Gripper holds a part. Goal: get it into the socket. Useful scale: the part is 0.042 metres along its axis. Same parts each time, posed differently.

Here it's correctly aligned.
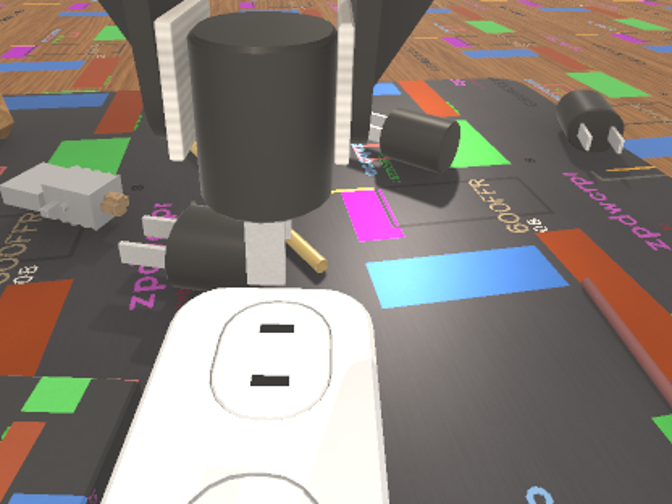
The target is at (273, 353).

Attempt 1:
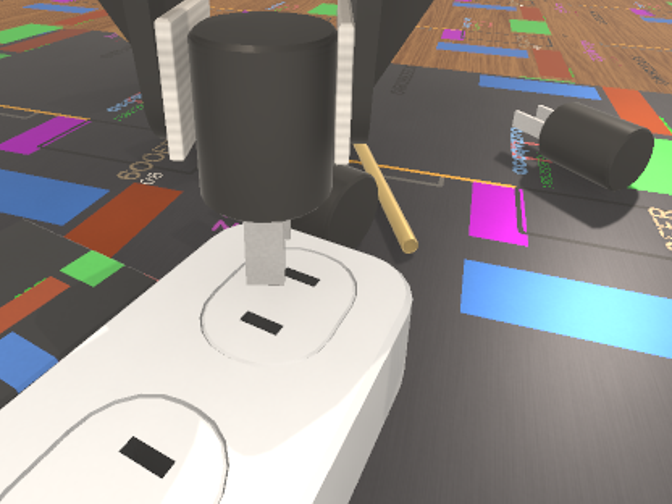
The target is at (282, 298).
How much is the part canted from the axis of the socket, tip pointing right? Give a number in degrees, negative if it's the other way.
-0.2
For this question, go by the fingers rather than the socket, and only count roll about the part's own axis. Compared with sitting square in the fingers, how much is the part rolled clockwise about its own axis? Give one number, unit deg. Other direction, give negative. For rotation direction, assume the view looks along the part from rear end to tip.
0.0
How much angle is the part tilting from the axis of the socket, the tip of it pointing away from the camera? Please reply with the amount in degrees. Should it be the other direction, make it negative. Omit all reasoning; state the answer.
-0.2
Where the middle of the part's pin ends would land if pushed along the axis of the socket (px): (270, 278)

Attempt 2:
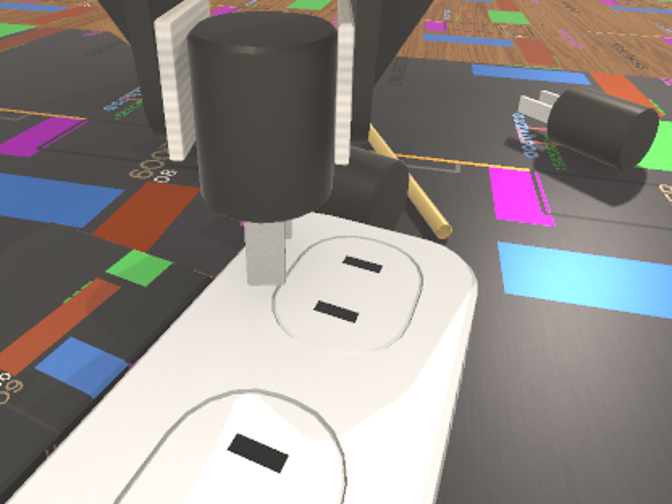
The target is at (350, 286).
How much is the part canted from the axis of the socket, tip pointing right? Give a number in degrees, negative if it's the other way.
0.0
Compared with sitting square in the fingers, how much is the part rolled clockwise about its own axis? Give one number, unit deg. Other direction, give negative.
0.0
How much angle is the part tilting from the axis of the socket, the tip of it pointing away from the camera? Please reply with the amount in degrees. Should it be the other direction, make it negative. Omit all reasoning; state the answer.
0.0
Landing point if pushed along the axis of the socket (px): (271, 263)

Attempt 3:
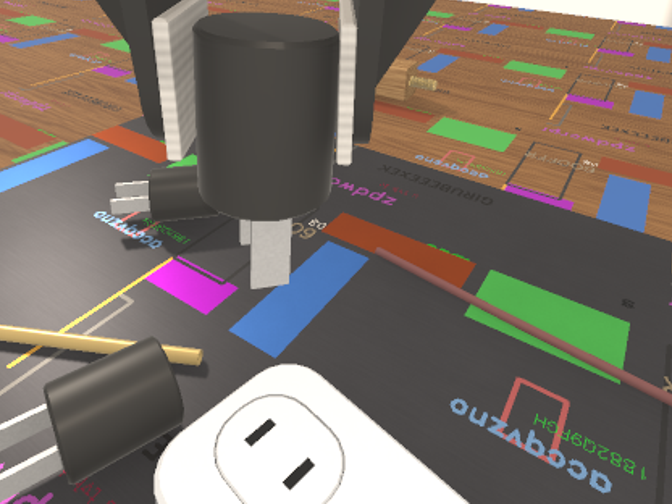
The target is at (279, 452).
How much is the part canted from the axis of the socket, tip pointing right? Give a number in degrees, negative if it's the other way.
-2.8
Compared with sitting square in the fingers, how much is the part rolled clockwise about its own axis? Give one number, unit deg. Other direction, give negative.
-17.2
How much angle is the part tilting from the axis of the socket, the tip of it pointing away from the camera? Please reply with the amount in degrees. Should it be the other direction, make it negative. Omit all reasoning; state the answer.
-2.2
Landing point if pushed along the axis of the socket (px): (270, 443)

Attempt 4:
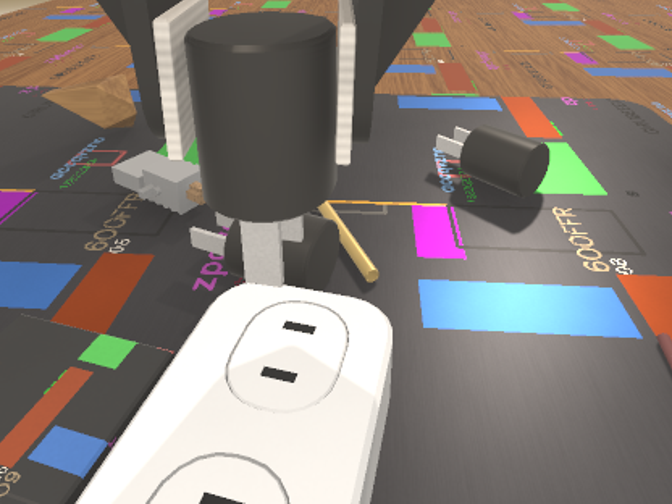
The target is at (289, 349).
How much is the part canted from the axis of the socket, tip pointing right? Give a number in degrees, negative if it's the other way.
-0.1
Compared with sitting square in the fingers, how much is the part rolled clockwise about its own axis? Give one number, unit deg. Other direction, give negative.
+11.8
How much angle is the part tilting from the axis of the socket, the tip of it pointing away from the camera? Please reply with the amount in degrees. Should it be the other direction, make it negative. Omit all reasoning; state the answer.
0.0
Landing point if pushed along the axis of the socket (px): (283, 368)

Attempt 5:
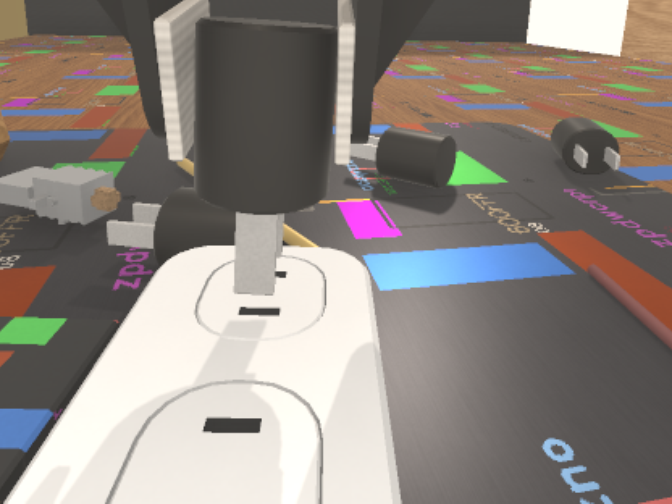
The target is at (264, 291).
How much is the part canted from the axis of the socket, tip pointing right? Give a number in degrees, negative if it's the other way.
-2.5
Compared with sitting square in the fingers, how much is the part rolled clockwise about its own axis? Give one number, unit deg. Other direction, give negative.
0.0
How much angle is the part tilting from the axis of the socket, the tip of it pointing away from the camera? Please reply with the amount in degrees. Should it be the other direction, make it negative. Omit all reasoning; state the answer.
0.0
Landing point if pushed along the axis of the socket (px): (260, 311)
